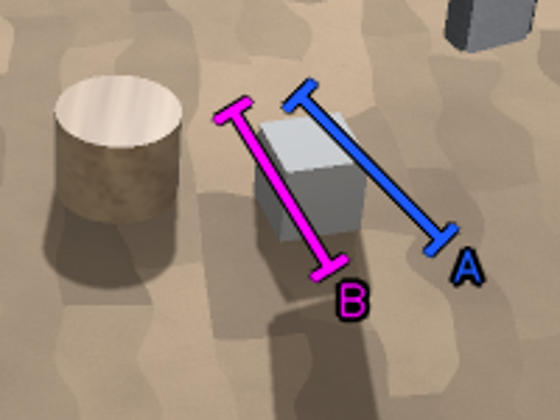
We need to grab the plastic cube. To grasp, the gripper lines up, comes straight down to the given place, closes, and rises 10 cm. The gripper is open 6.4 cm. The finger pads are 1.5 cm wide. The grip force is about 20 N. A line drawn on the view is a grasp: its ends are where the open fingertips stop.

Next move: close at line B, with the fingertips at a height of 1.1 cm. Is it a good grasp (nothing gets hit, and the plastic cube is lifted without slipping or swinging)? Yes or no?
Yes
